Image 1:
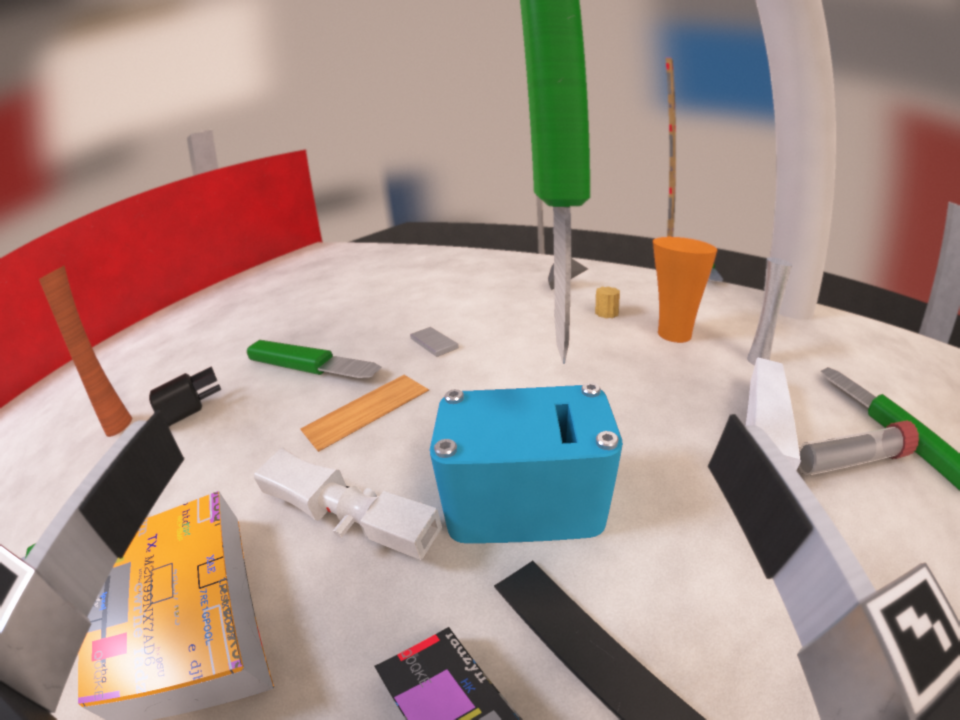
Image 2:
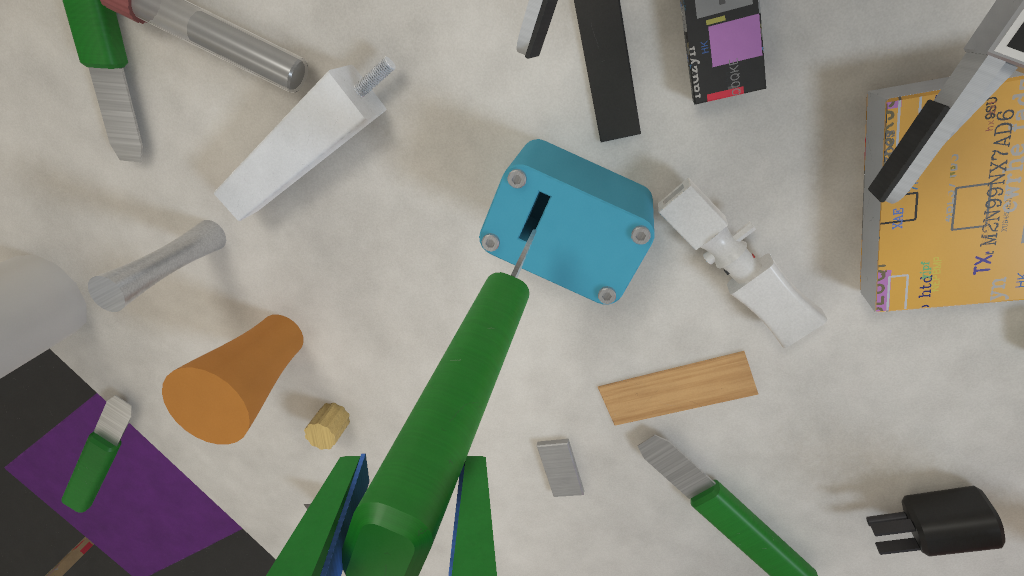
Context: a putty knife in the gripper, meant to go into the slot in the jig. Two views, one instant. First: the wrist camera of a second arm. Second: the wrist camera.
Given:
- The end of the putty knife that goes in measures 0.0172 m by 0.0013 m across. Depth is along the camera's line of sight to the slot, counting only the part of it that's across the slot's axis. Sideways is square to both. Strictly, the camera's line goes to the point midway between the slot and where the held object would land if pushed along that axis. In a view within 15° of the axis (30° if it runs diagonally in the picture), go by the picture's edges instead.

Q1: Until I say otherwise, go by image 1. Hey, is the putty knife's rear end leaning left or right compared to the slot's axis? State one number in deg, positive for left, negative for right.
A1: -1

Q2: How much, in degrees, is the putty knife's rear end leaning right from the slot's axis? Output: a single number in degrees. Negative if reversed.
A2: 1

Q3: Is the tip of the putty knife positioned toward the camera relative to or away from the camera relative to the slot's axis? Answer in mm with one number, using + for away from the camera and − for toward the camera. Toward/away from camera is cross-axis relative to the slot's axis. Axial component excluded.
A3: -1.4

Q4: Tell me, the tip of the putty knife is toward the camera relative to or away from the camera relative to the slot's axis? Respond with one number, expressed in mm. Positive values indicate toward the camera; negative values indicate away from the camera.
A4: 1.4

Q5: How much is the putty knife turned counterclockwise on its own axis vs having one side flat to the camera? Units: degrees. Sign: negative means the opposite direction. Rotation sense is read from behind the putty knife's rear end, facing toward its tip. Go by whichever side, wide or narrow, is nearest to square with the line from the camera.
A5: 10

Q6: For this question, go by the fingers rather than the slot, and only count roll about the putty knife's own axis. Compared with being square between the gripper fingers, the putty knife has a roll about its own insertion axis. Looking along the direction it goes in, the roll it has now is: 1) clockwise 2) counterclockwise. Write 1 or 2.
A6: 1

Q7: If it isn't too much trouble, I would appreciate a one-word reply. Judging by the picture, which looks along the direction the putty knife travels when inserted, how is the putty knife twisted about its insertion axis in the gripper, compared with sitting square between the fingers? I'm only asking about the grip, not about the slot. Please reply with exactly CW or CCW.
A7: CW

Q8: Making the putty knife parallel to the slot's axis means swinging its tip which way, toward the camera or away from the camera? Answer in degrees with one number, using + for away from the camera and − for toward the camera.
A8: 0

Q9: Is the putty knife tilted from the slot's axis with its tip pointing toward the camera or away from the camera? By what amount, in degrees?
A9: 0°
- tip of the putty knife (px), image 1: (560, 353)
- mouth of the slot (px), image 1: (565, 421)
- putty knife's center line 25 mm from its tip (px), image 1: (561, 270)
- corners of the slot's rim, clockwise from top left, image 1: (555, 403), (568, 402), (577, 441), (562, 442)
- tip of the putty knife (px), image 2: (529, 244)
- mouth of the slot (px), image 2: (534, 218)
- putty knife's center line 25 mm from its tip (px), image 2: (515, 274)
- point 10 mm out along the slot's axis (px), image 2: (529, 227)
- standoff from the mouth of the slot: 26.0 mm
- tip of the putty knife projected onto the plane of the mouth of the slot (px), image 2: (541, 218)
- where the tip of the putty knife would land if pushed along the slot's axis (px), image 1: (558, 424)
